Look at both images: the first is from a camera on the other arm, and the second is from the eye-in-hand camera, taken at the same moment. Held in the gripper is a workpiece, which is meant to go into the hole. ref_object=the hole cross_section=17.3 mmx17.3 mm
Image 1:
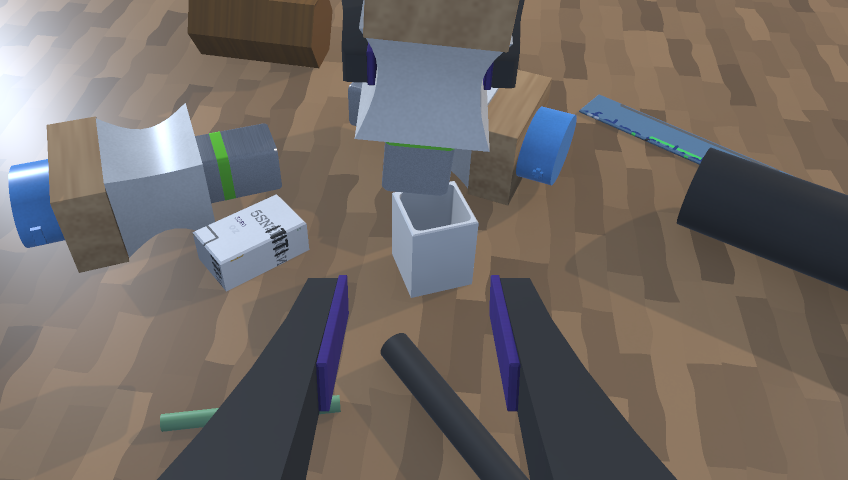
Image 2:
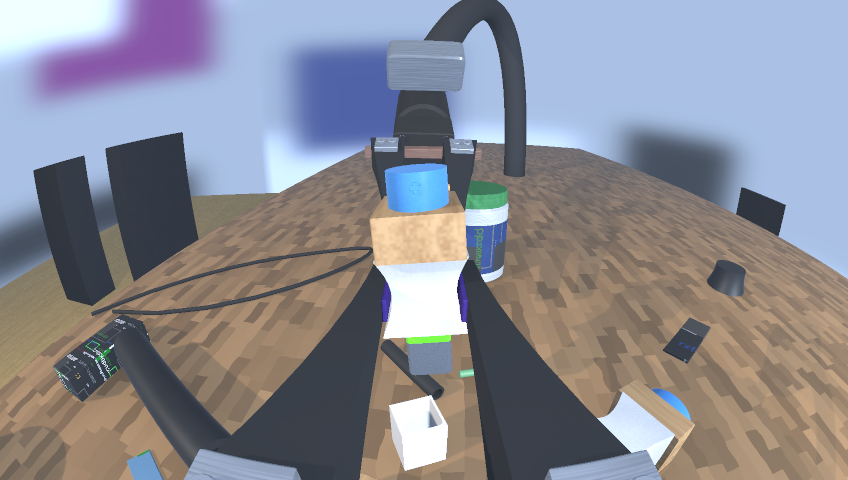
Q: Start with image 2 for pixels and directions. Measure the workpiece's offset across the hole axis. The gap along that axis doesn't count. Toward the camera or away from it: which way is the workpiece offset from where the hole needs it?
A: Away
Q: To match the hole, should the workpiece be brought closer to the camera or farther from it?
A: Closer
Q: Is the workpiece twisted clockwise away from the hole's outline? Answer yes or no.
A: Yes
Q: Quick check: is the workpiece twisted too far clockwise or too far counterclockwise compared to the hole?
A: clockwise
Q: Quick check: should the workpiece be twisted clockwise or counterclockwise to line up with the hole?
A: counterclockwise
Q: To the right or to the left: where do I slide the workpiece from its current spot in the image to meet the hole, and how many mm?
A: To the left, 6 mm
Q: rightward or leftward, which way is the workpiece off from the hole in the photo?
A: rightward
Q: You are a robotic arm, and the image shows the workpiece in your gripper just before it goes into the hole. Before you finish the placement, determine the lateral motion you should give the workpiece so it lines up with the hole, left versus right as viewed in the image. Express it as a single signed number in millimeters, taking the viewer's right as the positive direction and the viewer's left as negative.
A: -6 mm
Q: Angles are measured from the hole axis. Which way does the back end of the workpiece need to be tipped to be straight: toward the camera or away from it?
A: The back end needs to be tipped toward the camera.
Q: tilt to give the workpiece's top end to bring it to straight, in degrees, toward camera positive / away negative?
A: +4.0°
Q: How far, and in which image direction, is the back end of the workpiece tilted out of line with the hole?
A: 4.0° to the left
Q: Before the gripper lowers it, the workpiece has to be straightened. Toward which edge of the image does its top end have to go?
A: Right
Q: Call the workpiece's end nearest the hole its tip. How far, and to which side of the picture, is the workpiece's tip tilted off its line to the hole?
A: 4.0° to the right
